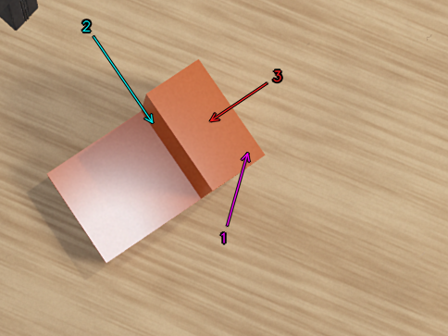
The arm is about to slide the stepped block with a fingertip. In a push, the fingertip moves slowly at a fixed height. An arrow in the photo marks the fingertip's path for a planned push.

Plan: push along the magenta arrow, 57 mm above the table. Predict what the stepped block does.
It slides, and turns counterclockwise by about 15° (seen from above).
